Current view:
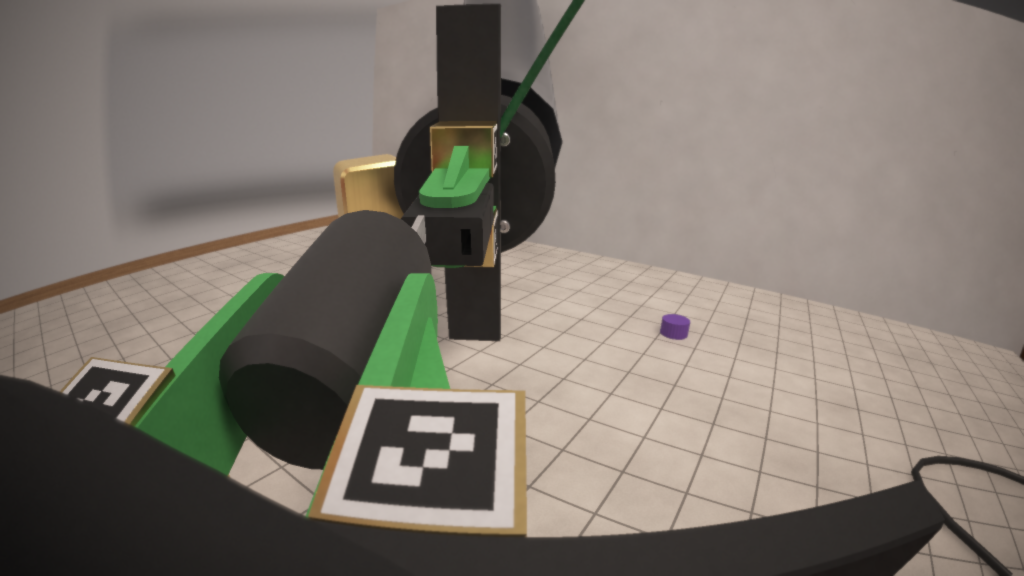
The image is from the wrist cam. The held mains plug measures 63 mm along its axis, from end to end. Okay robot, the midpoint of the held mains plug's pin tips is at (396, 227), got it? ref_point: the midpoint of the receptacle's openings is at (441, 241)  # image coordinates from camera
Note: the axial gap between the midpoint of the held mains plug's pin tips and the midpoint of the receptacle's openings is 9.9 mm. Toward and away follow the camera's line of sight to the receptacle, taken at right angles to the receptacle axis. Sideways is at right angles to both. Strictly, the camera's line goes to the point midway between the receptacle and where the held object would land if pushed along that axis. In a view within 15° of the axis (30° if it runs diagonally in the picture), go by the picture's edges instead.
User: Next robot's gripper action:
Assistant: Tilt the held mains plug's rear end 3° to the left, pivoting on its tip. Shift the held mains plug 11.6 mm to the right and 1.8 mm away from the viewer. Then push it straight in.
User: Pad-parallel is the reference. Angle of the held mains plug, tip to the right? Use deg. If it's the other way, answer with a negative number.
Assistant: 0
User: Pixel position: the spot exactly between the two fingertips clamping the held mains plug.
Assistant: (354, 297)
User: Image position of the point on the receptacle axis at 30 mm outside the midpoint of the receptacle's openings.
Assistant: (415, 299)
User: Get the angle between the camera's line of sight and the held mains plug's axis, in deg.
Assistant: 27
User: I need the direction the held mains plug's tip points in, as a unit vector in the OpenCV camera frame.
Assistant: [0.01, -0.50, 0.87]
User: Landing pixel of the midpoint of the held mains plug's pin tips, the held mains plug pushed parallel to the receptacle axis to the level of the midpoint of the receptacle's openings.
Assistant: (406, 213)
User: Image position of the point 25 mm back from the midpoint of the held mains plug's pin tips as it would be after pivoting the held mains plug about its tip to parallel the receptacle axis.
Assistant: (361, 276)
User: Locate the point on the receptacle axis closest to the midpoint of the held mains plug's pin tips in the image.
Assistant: (434, 257)
